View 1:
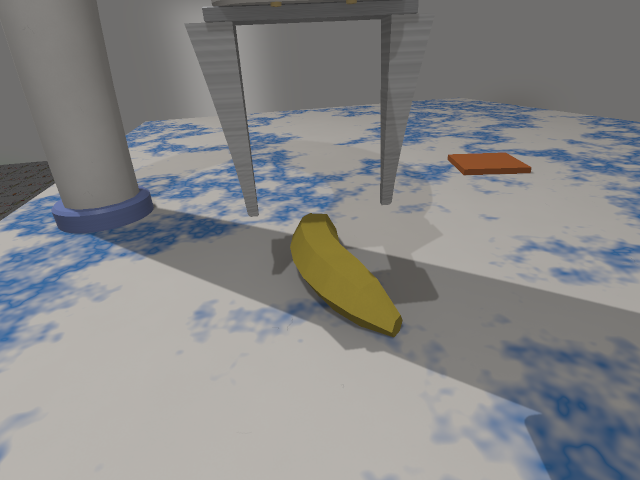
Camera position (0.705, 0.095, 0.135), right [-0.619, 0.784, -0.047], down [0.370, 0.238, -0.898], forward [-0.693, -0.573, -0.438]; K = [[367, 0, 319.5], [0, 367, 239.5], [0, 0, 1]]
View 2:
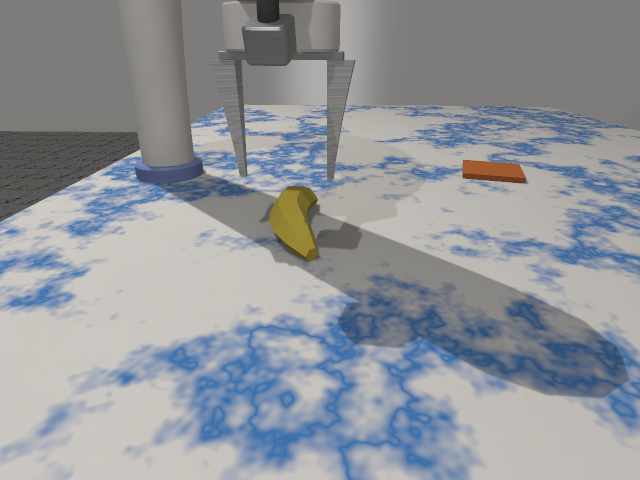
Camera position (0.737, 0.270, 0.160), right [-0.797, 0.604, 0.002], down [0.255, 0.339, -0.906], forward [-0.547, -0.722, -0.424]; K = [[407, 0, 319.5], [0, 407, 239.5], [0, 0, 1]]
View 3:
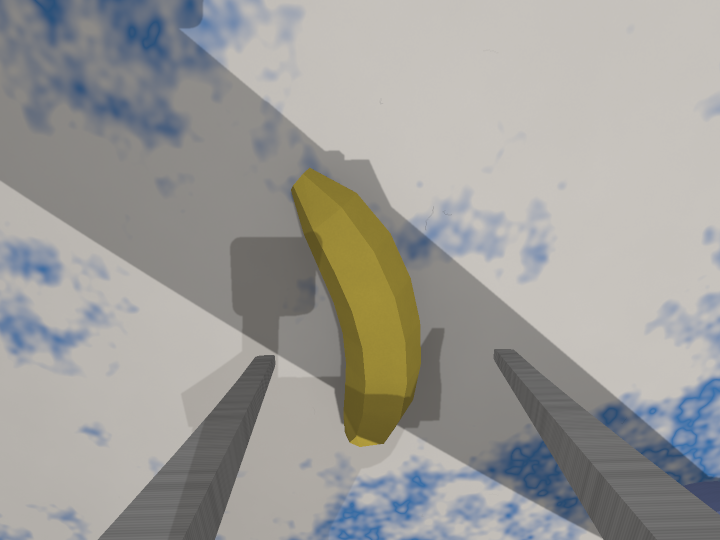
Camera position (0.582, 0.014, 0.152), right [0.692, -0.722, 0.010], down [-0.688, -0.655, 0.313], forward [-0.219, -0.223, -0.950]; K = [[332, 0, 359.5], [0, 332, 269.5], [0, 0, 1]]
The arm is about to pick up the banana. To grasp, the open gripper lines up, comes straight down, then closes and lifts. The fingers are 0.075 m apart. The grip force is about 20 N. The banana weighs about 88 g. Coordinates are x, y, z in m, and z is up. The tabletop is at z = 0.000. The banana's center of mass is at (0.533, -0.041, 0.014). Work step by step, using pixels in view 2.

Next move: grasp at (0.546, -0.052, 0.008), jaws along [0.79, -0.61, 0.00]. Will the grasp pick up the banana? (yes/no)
Open fingertips: (238, 219) and (314, 219)
Their height above the table: 0.008 m
Way in: clear.
The fingers overlap it by 0.023 m from their tips.
Width at the pads: 0.035 m
Once gripped, the pads press on it head-on.
Weight: about 88 g
Center of mass: (293, 214), 0.005 m horizontally from the middle of where it's gripped
The pads can hold that.
Answer: yes
